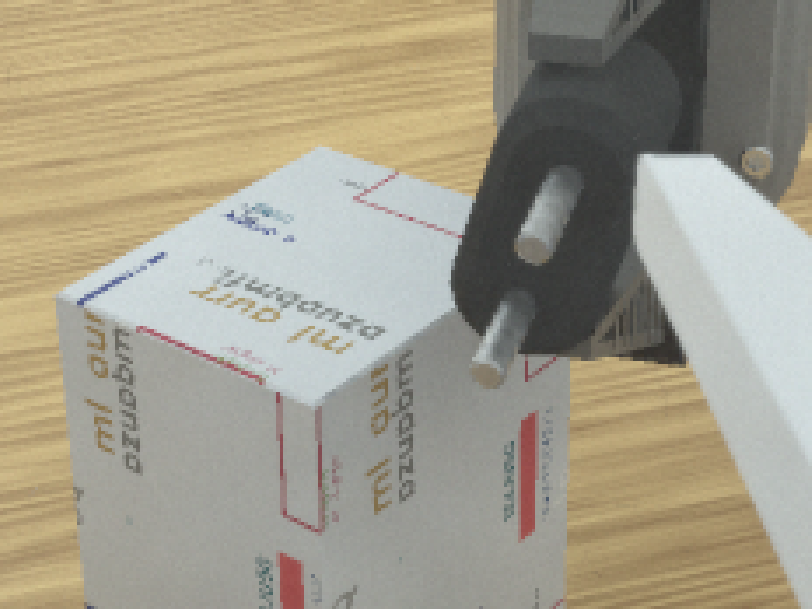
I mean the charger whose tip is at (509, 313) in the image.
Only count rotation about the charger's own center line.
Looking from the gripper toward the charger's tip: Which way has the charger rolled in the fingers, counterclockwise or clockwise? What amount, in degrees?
Counterclockwise, 17°
